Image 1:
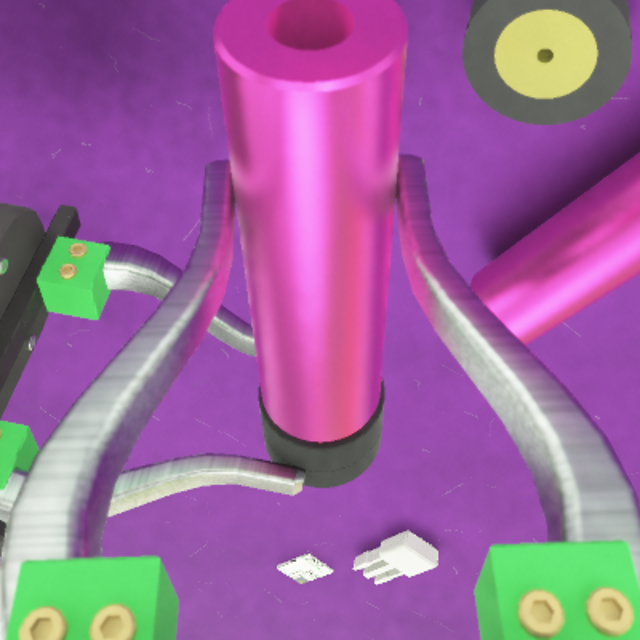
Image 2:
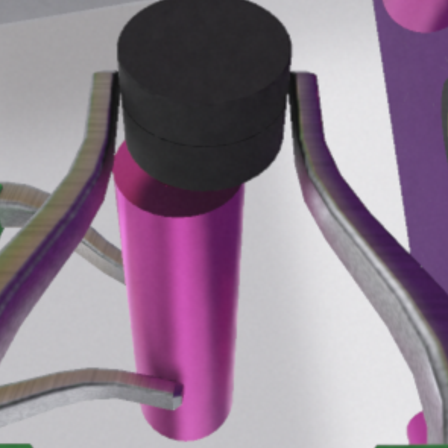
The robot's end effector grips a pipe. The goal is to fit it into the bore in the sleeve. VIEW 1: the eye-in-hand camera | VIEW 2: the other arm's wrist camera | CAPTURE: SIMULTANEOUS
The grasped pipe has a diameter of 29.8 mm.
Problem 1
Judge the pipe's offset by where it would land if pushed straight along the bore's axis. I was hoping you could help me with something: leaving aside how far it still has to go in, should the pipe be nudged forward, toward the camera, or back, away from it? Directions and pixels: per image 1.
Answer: back

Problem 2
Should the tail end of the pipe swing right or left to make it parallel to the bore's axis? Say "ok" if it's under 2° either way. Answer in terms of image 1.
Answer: ok

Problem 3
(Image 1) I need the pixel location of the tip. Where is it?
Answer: [320, 386]

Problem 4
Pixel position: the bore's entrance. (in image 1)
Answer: [321, 389]

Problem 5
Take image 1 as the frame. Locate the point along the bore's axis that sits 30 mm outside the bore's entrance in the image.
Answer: [319, 327]

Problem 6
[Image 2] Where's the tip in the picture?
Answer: [179, 164]

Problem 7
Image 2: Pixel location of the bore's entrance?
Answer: [204, 130]

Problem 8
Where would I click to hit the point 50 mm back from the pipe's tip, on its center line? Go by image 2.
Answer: [183, 289]

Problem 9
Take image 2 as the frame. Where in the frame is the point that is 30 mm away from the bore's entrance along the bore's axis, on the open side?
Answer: [204, 218]

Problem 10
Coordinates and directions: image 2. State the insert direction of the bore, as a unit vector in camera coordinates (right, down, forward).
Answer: [0.00, -0.71, -0.70]

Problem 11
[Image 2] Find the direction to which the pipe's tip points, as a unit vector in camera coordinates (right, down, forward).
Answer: [0.00, -0.71, -0.70]

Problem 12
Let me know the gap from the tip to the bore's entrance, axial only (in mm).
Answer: 11.9 mm

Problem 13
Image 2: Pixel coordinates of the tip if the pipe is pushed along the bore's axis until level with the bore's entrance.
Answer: [178, 127]

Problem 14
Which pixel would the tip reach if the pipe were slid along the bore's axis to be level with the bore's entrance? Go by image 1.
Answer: [321, 409]
